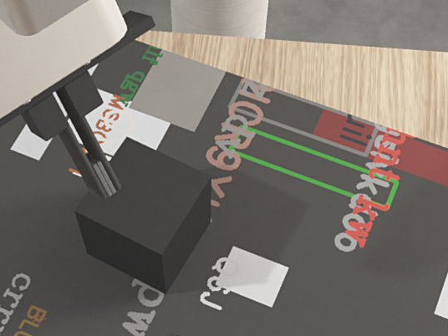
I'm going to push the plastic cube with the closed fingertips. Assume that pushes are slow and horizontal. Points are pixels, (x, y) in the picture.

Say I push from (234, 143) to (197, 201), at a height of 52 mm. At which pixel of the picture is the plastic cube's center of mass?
(146, 216)

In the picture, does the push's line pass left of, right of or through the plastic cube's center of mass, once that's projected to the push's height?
Right of it

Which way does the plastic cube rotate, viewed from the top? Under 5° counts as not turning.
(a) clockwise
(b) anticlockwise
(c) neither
a
